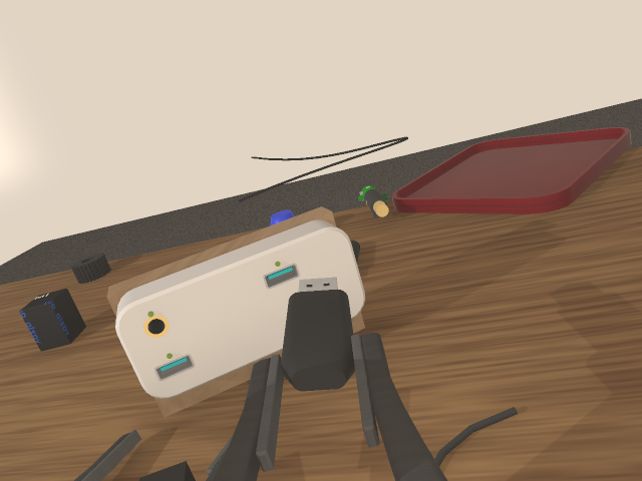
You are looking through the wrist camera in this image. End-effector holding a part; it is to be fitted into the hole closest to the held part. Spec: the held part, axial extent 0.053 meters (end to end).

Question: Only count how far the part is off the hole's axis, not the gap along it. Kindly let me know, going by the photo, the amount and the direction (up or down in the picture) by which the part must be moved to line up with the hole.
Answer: Down, 5.9 mm
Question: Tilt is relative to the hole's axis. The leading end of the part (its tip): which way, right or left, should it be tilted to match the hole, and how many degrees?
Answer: Left, 19°
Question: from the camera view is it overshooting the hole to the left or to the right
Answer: to the right
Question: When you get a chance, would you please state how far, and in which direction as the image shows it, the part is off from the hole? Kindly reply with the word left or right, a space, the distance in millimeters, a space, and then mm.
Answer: right 4.2 mm
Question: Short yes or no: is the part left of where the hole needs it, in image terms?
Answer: No
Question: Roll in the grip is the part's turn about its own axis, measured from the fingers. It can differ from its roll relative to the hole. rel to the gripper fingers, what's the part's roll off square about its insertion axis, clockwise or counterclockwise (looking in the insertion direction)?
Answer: clockwise
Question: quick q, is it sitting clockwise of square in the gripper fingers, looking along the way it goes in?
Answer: yes
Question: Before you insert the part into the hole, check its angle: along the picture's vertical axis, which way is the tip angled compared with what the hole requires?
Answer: Up
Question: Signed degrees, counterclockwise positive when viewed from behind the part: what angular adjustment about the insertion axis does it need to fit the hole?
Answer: +12
